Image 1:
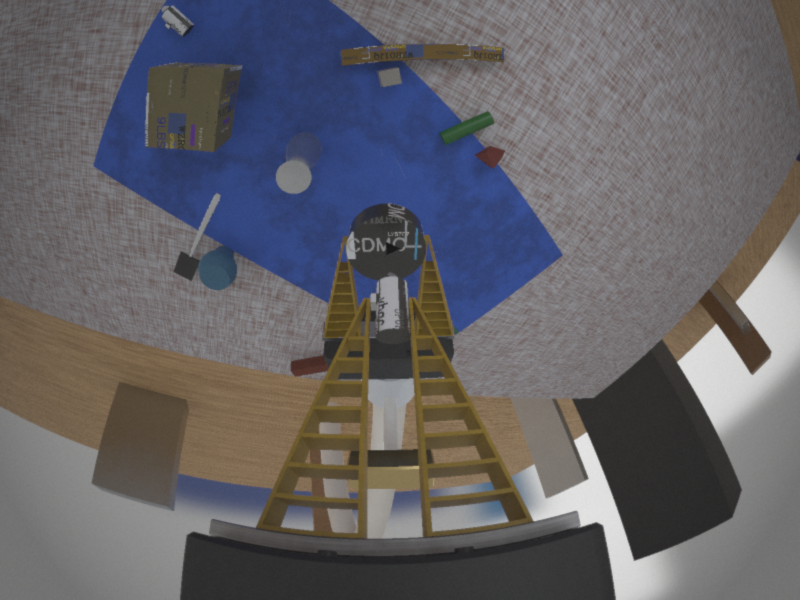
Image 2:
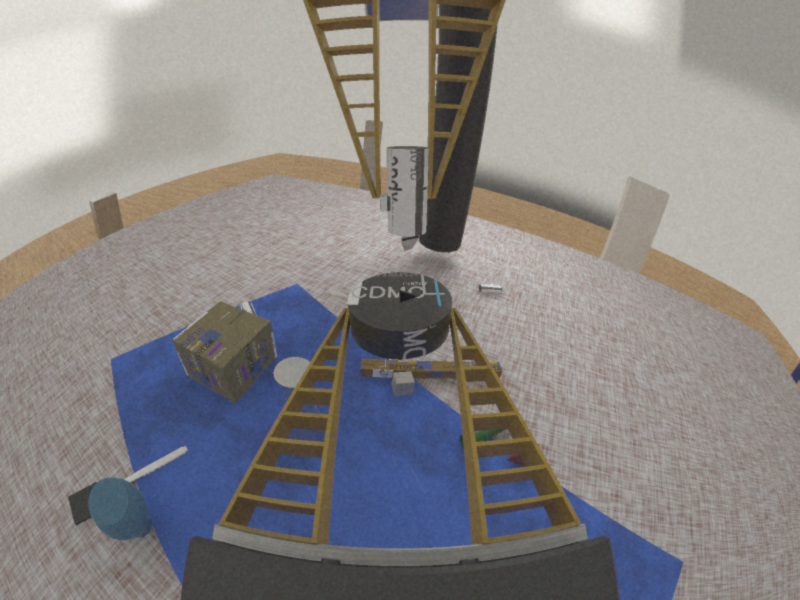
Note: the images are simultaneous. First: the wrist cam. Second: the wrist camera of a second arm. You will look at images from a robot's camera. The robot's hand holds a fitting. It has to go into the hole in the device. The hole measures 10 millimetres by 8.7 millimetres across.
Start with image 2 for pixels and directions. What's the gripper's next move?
It's lined up and straight, so push it straight in.
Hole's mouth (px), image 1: (391, 249)
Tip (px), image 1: (391, 274)
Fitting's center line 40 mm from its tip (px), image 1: (393, 331)
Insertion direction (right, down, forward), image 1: [-0.03, -0.70, 0.72]
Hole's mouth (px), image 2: (406, 295)
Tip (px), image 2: (406, 249)
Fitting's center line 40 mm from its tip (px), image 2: (407, 154)
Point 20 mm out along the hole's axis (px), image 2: (406, 257)
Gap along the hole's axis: 23.7 mm
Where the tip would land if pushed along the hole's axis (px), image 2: (406, 295)
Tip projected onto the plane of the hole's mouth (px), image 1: (391, 249)
